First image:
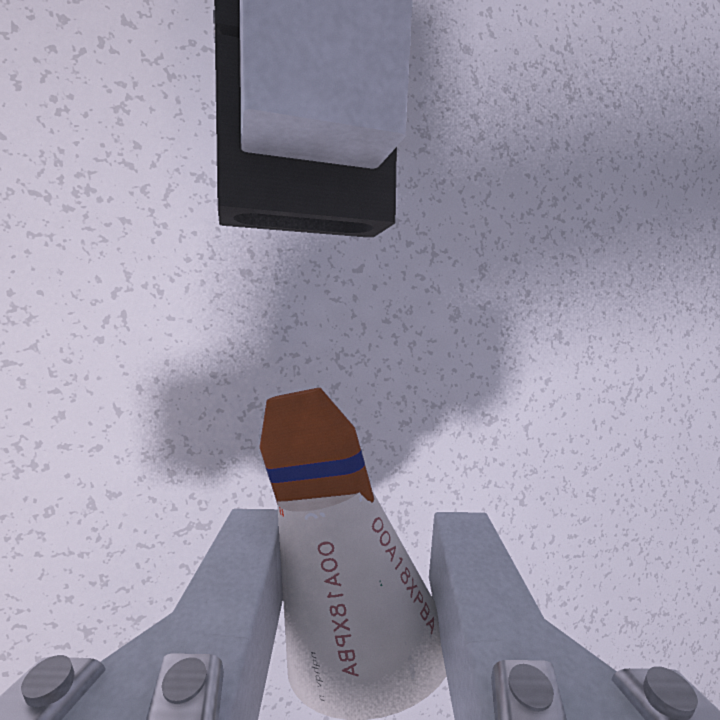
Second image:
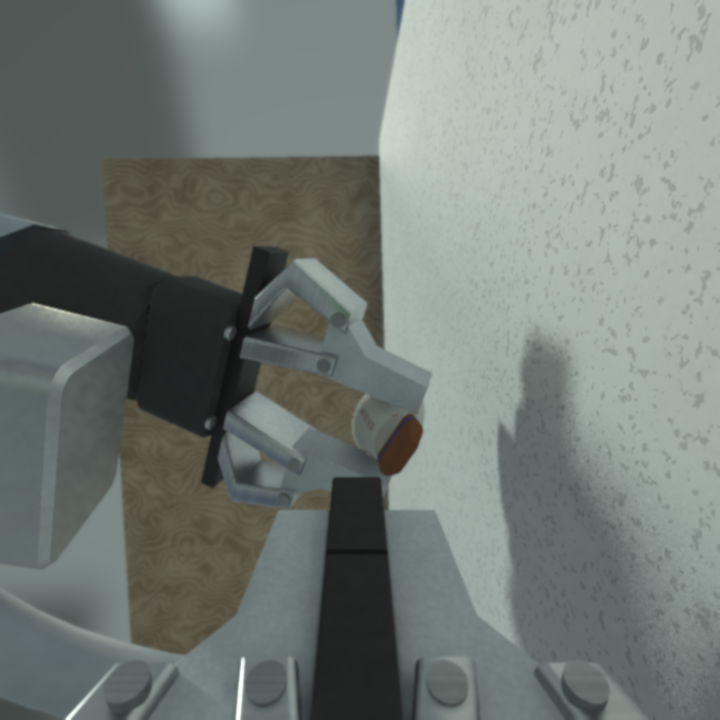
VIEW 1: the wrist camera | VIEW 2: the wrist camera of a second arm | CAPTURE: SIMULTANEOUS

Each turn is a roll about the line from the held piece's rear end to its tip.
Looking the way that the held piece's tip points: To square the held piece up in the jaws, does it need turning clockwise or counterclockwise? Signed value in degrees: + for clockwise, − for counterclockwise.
16

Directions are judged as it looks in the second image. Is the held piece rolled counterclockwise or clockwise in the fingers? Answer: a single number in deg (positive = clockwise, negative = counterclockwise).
16

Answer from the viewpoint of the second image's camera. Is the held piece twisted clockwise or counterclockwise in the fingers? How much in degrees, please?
16 degrees clockwise
